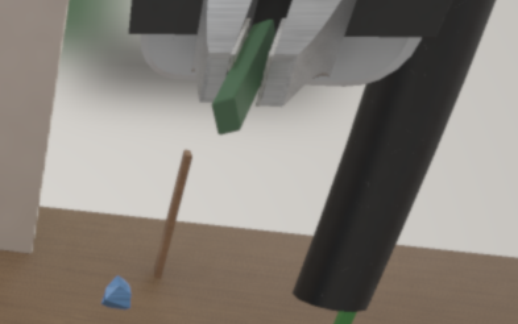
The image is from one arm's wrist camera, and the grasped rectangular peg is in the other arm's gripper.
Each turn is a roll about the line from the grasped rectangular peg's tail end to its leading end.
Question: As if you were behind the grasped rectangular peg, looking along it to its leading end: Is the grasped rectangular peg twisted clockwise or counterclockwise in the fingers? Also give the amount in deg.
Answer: clockwise, 22°
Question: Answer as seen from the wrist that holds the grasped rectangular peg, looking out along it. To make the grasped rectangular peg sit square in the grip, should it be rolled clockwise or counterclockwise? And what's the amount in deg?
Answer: counterclockwise, 22°
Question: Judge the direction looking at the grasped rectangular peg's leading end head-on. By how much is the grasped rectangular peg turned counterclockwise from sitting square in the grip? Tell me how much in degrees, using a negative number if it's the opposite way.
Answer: 22
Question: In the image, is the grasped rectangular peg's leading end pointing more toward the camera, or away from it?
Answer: toward
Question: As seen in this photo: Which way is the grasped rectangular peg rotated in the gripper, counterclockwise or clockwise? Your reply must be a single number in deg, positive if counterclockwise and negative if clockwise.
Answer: 22
